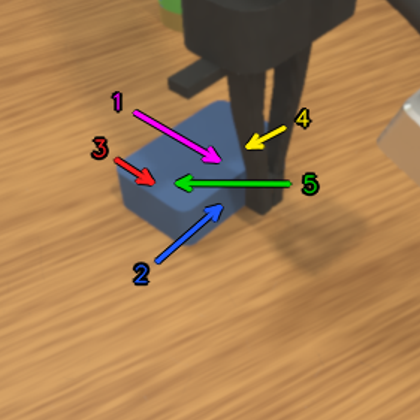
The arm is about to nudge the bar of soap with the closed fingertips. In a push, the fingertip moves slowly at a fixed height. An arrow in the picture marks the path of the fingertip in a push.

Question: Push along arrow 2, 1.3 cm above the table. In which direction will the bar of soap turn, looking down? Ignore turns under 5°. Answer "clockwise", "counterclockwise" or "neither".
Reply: counterclockwise
